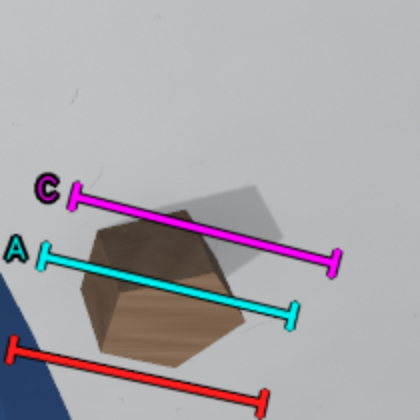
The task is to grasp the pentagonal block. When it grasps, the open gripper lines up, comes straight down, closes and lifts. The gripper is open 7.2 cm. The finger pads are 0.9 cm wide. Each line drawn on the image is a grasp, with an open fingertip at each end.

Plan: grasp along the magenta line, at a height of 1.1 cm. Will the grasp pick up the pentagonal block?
No
